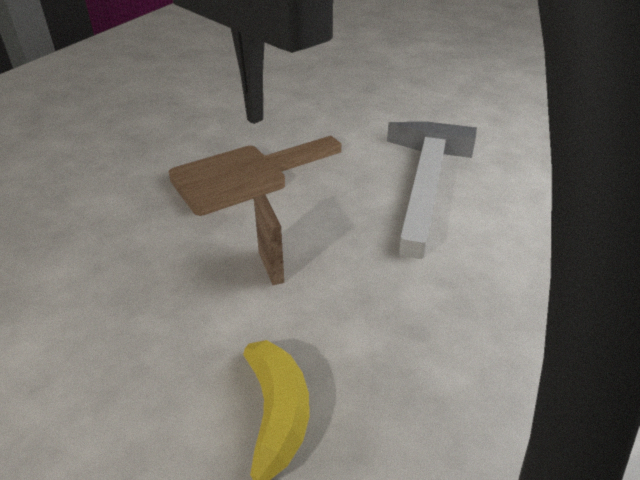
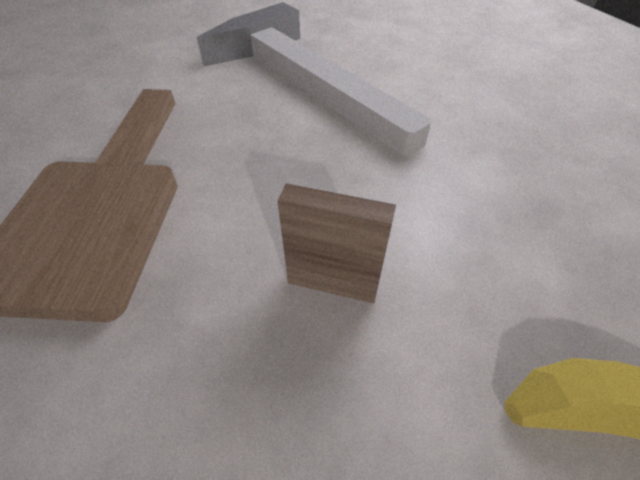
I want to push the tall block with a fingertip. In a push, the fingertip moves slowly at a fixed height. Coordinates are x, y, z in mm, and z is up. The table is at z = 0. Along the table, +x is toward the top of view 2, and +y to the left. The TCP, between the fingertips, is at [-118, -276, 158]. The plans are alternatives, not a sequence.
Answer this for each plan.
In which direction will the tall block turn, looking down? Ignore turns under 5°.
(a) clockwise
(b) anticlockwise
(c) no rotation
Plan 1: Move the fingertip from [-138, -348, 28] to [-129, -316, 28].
c
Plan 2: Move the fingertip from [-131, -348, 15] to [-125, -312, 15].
c
